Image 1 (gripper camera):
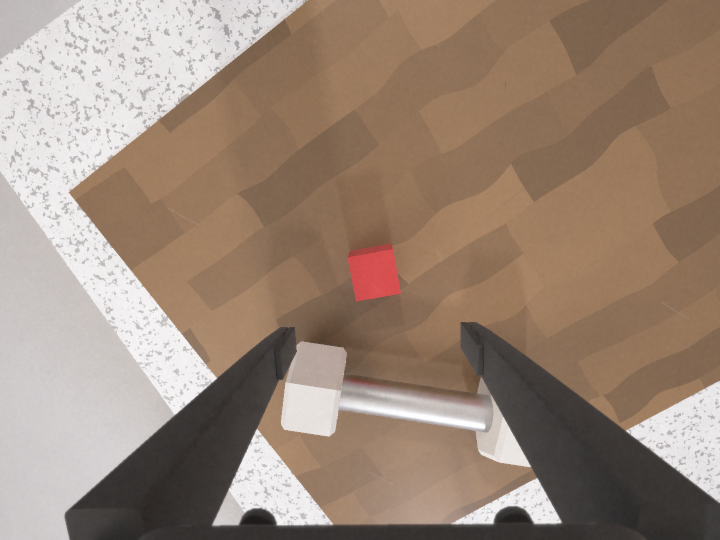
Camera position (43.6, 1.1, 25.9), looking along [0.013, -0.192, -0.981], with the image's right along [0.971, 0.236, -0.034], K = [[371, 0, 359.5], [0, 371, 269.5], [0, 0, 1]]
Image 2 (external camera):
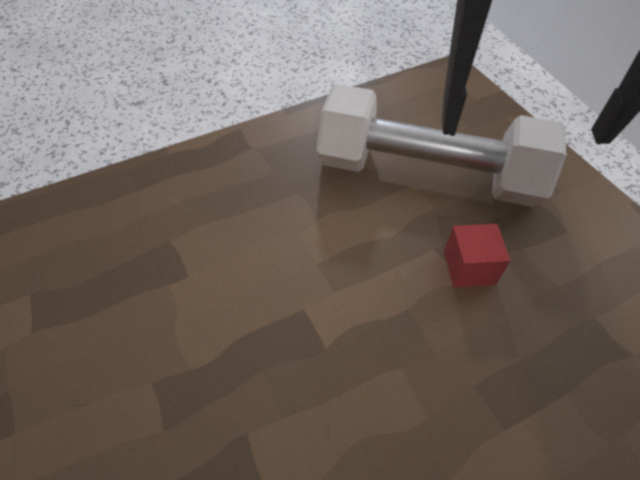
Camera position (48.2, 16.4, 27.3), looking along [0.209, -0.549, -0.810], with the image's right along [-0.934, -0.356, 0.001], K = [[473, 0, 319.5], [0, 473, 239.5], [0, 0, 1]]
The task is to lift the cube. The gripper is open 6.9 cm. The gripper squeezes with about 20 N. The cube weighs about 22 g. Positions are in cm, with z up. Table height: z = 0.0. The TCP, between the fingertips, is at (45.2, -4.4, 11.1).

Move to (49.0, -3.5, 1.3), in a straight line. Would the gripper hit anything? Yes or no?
Yes
